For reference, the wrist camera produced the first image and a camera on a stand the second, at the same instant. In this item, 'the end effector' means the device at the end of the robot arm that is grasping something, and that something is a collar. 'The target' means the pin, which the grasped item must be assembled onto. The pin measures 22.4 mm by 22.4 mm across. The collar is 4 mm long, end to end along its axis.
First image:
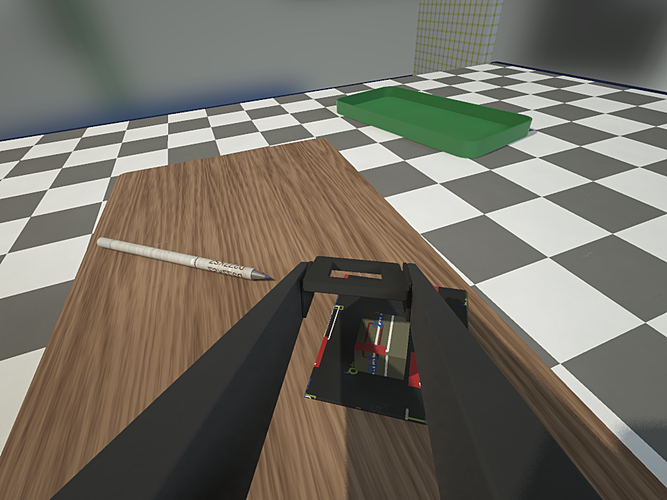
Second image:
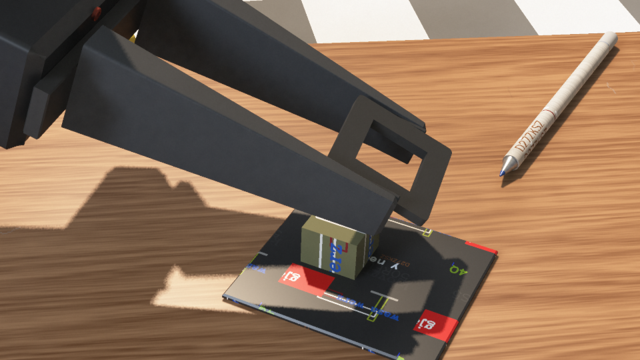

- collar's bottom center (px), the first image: [355, 279]
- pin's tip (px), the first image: [383, 333]
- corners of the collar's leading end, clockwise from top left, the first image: [316, 263], [398, 271], [408, 301], [301, 291]
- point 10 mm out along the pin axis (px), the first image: [384, 318]
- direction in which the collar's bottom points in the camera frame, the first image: [-0.07, 0.97, 0.22]
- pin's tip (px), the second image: [341, 219]
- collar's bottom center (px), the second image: [387, 162]
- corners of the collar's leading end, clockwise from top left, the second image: [354, 100], [447, 157], [421, 228], [321, 168]
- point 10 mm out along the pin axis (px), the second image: [343, 198]
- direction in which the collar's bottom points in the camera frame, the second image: [-0.42, 0.59, 0.69]
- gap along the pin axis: 20.8 mm
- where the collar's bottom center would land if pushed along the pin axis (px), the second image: [383, 207]
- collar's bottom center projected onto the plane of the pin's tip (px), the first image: [356, 310]
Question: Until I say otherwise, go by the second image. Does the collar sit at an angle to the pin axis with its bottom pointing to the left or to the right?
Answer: left
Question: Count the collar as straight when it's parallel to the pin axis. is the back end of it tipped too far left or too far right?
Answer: right
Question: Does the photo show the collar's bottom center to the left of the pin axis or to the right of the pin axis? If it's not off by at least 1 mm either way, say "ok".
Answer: right
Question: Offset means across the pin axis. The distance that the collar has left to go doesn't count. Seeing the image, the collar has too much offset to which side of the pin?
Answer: The right
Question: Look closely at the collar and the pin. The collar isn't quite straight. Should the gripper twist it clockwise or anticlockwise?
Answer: clockwise
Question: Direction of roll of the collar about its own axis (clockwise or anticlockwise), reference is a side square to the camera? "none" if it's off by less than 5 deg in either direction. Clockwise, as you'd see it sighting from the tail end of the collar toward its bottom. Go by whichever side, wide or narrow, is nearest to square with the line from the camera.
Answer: anticlockwise
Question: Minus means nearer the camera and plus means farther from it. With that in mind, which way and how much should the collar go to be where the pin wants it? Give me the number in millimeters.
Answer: -9.7 mm
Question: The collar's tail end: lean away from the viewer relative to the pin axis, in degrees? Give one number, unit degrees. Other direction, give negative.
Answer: -11
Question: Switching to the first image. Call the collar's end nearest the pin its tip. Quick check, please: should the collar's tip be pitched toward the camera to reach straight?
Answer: No
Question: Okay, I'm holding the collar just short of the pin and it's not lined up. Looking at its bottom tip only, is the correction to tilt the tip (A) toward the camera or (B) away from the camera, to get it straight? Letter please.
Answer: B
